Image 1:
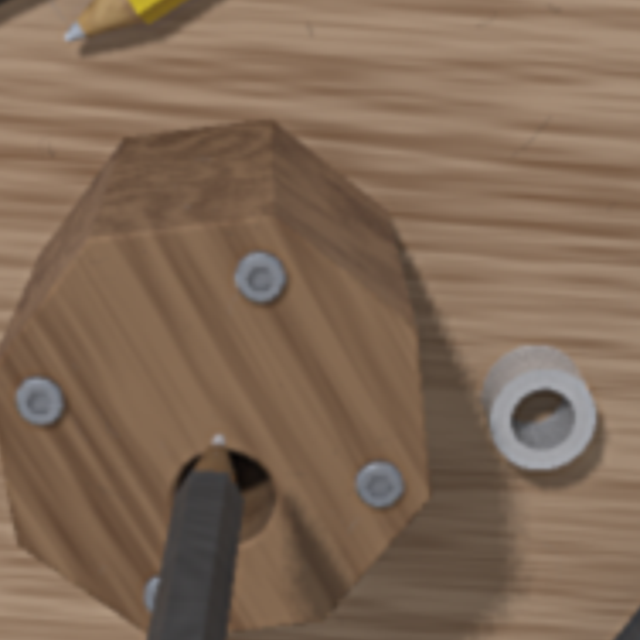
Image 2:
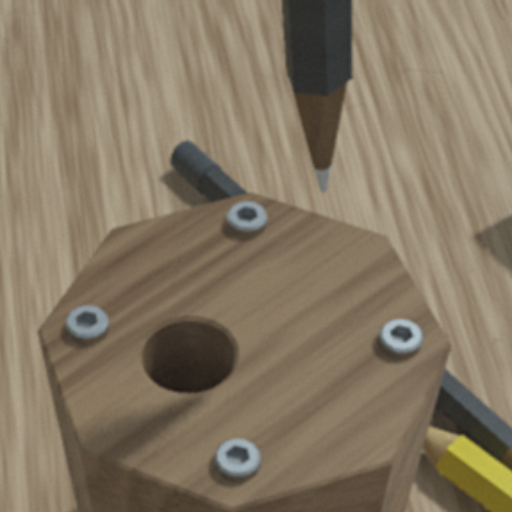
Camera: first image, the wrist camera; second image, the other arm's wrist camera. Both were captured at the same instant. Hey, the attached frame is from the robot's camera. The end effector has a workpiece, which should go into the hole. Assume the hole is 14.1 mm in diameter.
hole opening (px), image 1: (224, 500)
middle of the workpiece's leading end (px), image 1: (219, 436)
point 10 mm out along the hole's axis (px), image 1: (222, 528)
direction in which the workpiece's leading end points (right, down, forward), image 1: [0.05, -0.53, 0.84]
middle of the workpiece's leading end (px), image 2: (323, 190)
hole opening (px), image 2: (188, 354)
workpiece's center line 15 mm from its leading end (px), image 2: (319, 80)
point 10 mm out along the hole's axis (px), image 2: (186, 304)
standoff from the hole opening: 26 mm
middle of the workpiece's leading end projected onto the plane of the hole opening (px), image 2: (308, 333)
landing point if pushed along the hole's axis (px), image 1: (224, 370)
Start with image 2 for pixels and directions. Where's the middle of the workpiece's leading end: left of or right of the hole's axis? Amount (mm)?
18 mm right
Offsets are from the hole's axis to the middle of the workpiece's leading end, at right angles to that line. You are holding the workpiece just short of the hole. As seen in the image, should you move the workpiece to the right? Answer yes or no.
No
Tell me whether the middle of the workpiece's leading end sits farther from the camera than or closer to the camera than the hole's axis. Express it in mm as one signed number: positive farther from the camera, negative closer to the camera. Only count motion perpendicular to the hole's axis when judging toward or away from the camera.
4
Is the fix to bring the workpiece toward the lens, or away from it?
Toward the lens, 4 mm.
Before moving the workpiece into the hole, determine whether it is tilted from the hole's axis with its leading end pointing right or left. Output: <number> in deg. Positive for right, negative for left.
7
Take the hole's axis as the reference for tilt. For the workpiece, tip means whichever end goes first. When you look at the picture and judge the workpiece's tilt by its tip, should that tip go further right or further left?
The tip should go further left.
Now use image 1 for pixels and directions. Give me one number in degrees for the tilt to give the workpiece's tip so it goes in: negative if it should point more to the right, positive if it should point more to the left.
+2°
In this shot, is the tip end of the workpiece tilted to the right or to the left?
It's tilted to the right.
